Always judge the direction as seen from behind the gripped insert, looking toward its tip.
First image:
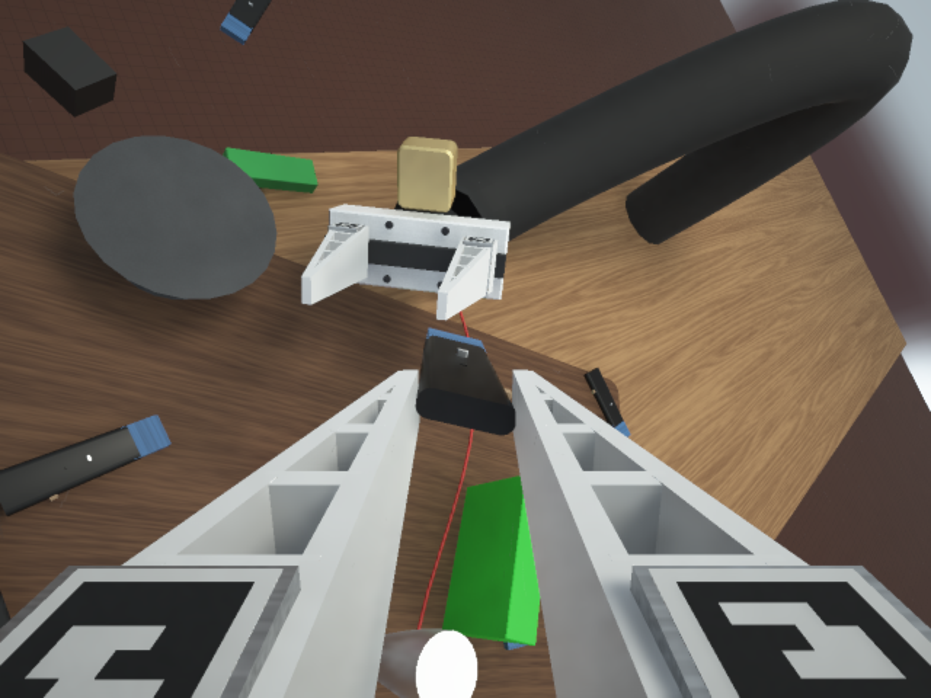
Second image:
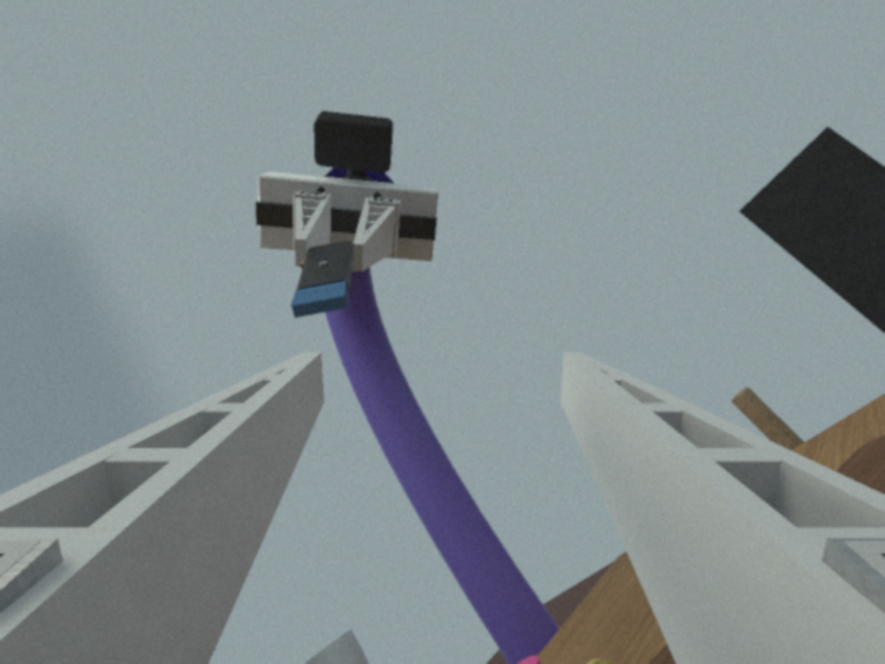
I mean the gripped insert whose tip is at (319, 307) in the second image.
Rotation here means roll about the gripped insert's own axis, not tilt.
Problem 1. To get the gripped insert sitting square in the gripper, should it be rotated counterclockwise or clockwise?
Counterclockwise
